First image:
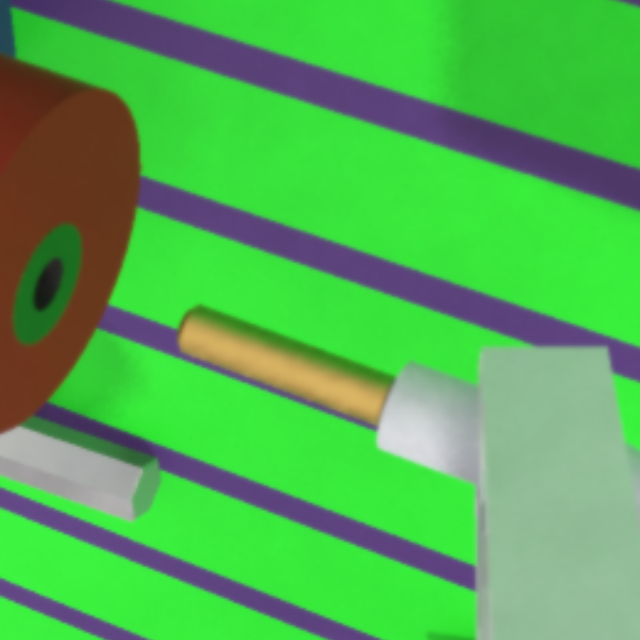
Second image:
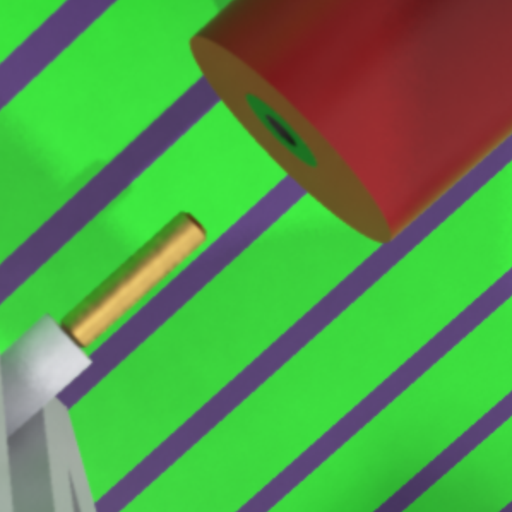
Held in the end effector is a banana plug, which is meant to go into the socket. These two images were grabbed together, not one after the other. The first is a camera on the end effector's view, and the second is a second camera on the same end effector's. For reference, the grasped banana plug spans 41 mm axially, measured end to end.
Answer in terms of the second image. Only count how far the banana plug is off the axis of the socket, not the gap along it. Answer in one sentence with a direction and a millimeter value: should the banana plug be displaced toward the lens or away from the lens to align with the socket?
It should be displaced 1 mm toward the lens.
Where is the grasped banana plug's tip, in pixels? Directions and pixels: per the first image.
(185, 325)
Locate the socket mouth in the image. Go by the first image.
(48, 284)
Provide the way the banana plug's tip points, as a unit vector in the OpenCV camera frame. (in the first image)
[-0.92, -0.32, 0.24]
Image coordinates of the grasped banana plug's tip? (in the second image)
(197, 221)
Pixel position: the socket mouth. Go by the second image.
(281, 130)
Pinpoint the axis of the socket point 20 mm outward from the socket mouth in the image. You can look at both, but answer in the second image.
(136, 261)
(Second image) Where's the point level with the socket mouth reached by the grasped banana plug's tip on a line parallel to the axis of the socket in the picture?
(288, 139)
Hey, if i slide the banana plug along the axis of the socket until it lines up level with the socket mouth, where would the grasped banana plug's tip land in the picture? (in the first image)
(45, 273)
